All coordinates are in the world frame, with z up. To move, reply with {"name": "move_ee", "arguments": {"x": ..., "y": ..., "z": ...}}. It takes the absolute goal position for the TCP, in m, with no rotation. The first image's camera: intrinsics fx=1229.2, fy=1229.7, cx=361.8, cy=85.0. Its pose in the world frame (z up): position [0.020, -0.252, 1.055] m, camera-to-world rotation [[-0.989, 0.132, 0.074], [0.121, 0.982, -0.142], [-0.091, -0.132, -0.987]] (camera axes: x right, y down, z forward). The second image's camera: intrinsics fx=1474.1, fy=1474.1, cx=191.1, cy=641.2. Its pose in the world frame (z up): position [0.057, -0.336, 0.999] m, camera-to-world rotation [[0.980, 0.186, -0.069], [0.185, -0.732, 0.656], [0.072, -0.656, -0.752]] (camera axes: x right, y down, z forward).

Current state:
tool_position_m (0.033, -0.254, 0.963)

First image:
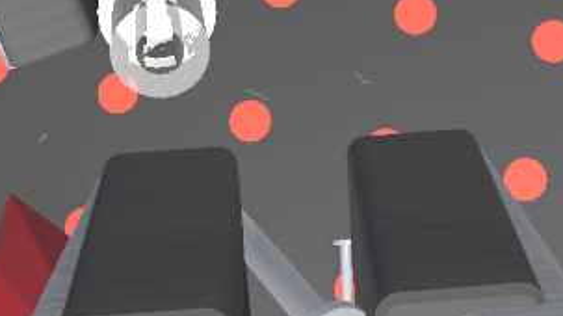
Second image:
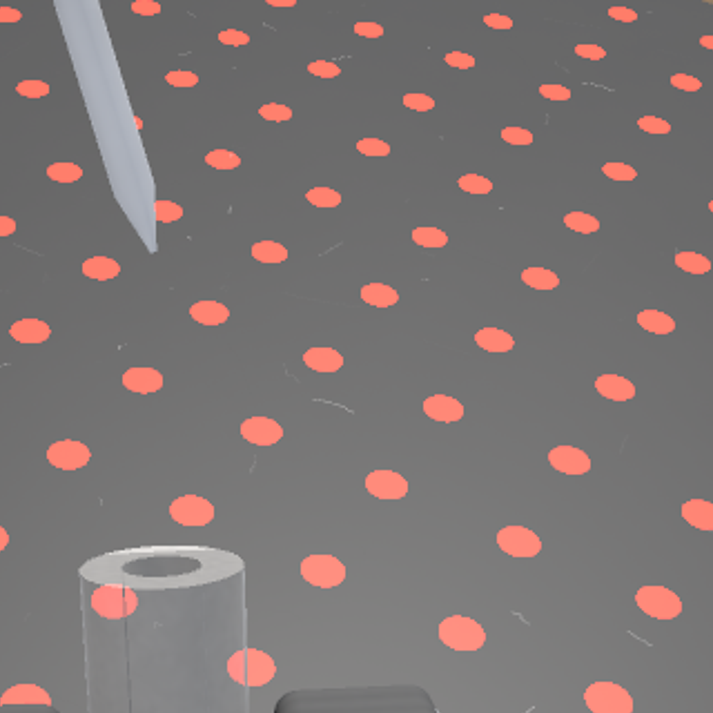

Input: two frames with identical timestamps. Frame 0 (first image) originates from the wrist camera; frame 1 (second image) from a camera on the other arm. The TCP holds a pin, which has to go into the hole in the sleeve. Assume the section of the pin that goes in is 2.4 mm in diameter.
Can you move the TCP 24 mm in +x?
{"name": "move_ee", "arguments": {"x": 0.057, "y": -0.254, "z": 0.963}}
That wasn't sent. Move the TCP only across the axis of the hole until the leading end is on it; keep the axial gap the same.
{"name": "move_ee", "arguments": {"x": 0.033, "y": -0.257, "z": 0.965}}
